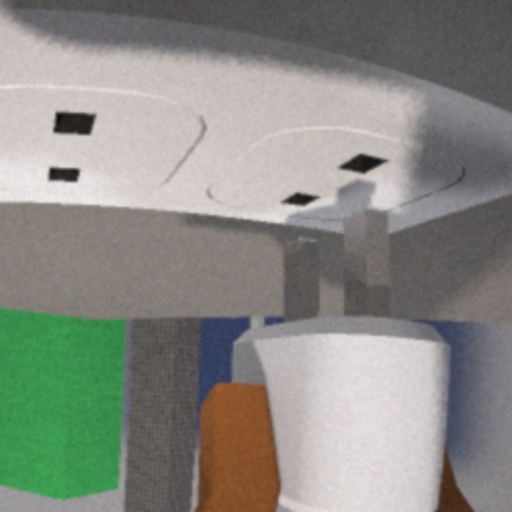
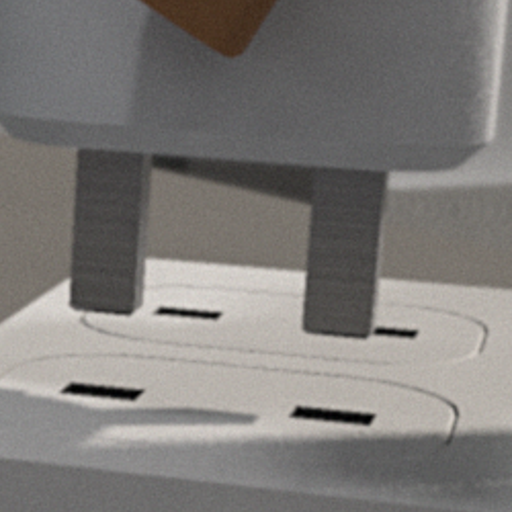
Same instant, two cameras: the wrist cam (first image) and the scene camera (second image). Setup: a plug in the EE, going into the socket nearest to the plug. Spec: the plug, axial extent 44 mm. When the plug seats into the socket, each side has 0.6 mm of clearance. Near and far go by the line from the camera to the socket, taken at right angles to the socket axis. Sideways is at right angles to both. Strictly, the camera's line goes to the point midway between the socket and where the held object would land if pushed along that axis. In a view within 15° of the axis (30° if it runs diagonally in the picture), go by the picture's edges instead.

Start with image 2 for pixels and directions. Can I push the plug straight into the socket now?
Yes. It's lined up and straight, so guide it straight in.

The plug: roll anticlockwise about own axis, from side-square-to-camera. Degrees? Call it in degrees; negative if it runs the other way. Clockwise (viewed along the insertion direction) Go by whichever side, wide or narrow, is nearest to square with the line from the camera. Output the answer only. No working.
-9.5

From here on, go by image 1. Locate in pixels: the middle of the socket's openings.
(328, 183)

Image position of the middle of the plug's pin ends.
(329, 228)

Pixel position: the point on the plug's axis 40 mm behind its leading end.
(321, 475)

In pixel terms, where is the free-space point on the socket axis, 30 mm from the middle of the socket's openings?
(329, 364)

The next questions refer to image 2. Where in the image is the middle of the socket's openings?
(215, 403)

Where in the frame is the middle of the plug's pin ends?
(220, 322)

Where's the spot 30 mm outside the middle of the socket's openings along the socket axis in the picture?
(237, 84)

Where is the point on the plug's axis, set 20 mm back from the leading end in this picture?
(235, 108)

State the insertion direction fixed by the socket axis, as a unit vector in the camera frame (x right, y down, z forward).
[-0.04, 0.97, 0.23]

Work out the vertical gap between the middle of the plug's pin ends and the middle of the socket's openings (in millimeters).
8 mm

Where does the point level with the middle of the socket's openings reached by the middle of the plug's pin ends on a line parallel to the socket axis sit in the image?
(214, 403)

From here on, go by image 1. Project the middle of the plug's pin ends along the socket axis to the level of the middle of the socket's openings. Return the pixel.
(328, 183)

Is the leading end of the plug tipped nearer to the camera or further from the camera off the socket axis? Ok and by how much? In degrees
Further, 0.2 deg
